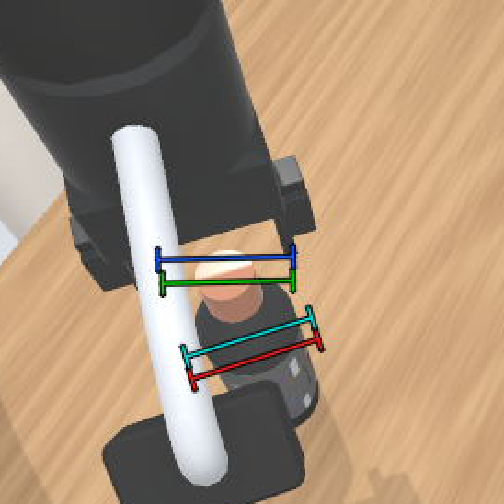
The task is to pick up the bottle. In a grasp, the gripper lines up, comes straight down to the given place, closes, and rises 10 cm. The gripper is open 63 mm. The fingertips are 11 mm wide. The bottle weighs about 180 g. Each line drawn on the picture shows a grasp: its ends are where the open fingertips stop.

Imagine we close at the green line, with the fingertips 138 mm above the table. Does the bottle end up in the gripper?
Yes.
